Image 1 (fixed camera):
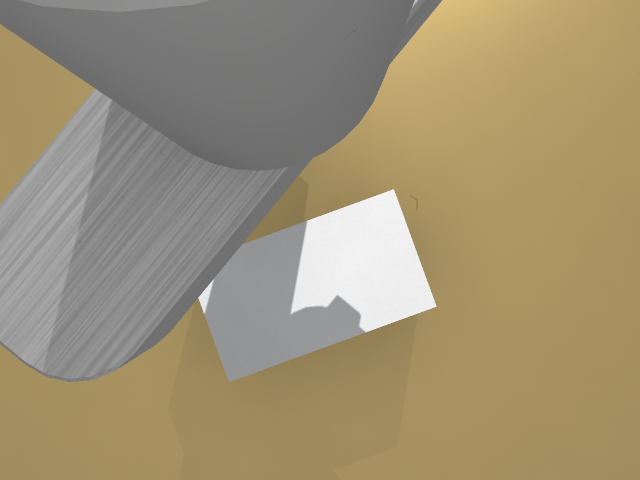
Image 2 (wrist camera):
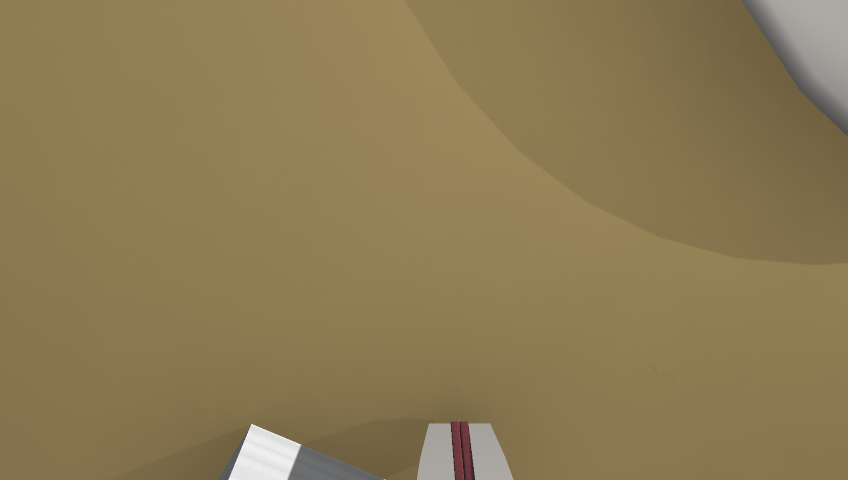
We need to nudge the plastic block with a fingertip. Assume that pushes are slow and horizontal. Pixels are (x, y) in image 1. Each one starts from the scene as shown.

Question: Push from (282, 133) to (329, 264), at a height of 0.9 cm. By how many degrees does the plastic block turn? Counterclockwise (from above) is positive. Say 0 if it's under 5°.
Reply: -12

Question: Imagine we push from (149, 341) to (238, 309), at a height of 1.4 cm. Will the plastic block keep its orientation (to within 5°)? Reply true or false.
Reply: true

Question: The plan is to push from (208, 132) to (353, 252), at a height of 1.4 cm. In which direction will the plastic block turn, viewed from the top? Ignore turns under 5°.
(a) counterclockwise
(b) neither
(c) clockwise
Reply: c
